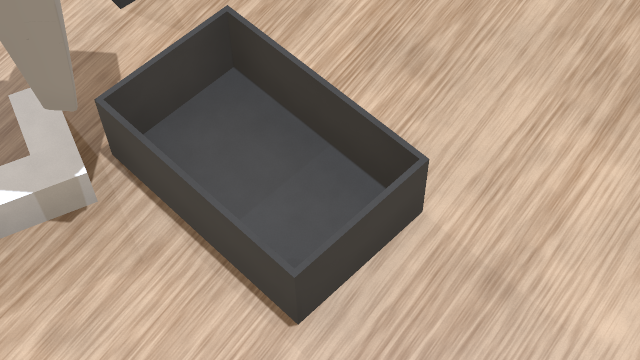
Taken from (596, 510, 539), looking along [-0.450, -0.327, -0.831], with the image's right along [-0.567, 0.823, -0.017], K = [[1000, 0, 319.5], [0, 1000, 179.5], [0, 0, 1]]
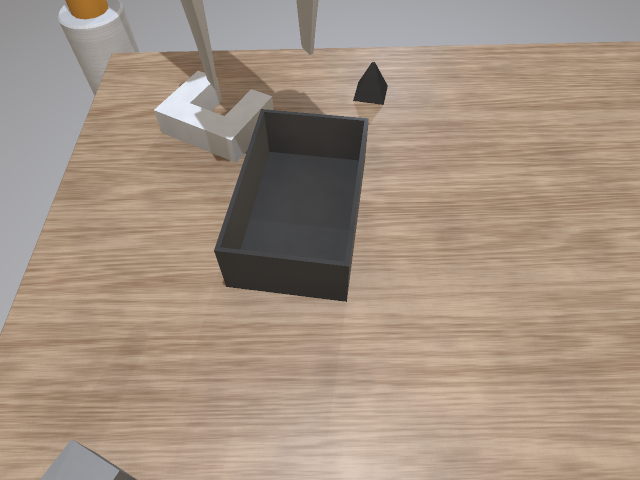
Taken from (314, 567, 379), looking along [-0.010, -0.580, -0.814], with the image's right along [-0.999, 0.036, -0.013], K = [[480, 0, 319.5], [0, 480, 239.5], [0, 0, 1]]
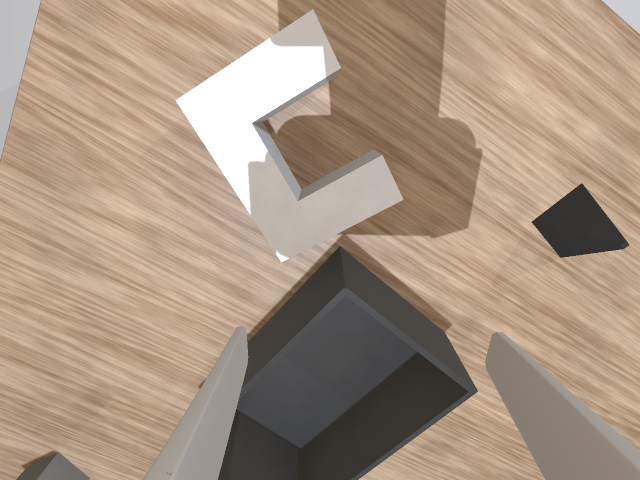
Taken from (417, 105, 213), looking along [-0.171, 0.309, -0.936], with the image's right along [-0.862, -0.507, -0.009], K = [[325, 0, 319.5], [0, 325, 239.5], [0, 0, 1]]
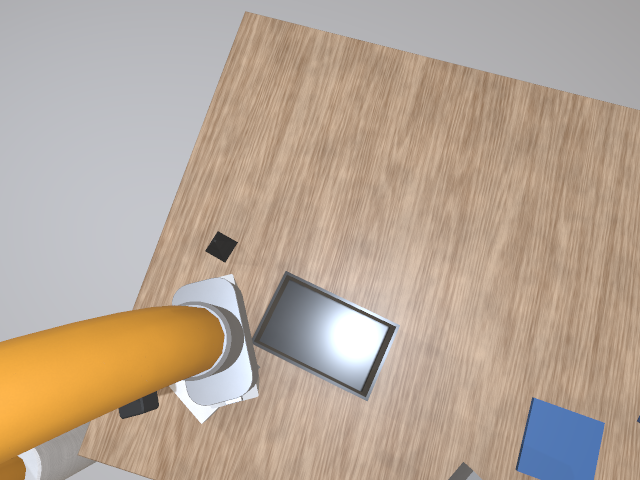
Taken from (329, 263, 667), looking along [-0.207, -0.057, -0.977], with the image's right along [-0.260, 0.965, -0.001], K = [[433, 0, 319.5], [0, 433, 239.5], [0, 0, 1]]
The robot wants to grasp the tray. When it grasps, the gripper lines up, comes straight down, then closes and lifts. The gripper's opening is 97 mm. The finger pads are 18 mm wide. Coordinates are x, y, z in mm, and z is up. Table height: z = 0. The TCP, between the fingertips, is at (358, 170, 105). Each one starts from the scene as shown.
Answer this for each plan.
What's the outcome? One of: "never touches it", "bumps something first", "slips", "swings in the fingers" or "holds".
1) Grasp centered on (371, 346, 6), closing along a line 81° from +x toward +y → holds
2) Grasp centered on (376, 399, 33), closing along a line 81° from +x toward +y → bumps something first
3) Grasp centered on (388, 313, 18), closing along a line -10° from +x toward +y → holds
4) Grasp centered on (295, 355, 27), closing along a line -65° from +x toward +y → holds
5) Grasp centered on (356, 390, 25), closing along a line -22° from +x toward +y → never touches it
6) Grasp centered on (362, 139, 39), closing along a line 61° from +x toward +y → never touches it
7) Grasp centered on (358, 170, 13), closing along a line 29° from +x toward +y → bumps something first
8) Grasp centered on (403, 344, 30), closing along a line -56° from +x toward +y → slips
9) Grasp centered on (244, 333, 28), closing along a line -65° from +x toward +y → bumps something first
